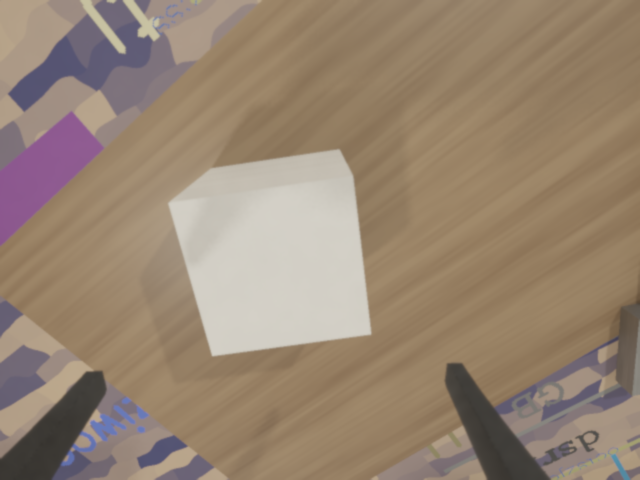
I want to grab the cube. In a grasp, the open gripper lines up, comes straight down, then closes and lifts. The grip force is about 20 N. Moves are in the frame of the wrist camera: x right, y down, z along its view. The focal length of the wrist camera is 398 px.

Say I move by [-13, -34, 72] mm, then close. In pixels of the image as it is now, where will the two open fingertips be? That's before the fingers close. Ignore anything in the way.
[161, 250] and [367, 246]

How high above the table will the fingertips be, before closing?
28 mm

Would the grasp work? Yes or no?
Yes

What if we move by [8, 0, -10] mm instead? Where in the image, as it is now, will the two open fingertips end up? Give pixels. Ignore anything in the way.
[116, 394] and [489, 385]

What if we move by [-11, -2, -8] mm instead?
[46, 382] and [413, 374]
